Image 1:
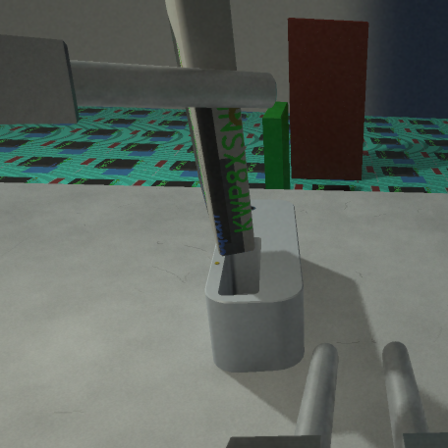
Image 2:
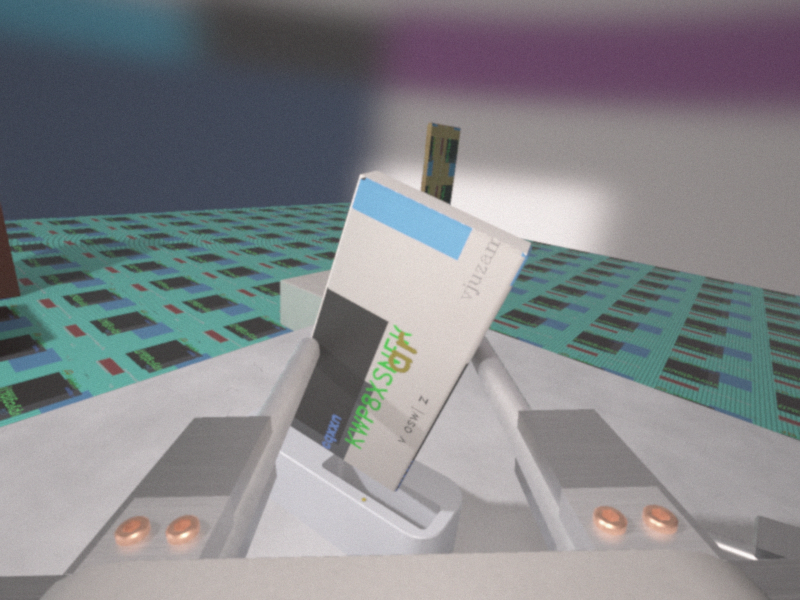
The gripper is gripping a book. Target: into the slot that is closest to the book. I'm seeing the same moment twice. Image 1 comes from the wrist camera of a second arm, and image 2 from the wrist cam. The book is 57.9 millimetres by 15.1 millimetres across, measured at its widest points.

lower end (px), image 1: (225, 213)
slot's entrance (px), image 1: (242, 262)
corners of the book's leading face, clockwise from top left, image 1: (200, 180), (228, 176), (253, 251), (222, 257)
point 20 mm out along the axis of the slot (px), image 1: (238, 220)
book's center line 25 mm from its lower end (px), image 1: (218, 165)
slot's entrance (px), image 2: (378, 485)
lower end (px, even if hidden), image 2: (345, 446)
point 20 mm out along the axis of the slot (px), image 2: (381, 449)
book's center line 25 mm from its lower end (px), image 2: (362, 408)
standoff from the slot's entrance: 18.0 mm
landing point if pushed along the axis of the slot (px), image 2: (344, 478)
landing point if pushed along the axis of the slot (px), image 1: (228, 249)
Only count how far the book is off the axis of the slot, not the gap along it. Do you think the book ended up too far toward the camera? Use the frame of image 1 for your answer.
No
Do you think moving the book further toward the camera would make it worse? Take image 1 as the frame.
No
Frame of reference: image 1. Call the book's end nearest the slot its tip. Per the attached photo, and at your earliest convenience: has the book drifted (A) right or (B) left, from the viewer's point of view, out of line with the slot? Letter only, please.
B
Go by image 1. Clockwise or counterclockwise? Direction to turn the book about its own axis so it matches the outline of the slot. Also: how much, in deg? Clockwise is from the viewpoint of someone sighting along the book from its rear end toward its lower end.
13° clockwise
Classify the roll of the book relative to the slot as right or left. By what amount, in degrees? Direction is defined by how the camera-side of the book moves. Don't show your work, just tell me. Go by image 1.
13° right
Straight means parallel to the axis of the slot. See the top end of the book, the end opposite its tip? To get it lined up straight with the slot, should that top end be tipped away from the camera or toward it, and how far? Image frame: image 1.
Away from the camera, 18 degrees.
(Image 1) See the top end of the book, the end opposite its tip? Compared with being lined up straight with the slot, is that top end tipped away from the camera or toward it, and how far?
Toward the camera, 18 degrees.
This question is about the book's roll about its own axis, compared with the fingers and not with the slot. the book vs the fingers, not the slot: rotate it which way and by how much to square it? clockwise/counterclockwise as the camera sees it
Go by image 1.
counterclockwise, 24°
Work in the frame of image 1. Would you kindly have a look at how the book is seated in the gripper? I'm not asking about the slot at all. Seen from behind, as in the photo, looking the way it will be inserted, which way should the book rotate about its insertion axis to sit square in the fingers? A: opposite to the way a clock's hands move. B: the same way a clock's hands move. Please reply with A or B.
A
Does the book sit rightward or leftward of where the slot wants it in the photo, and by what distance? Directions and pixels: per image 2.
Leftward, 16.1 mm
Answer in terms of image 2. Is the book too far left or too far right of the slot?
left
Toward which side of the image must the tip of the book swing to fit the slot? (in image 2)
Right
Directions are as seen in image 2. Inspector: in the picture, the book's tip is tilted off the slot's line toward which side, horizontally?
Left
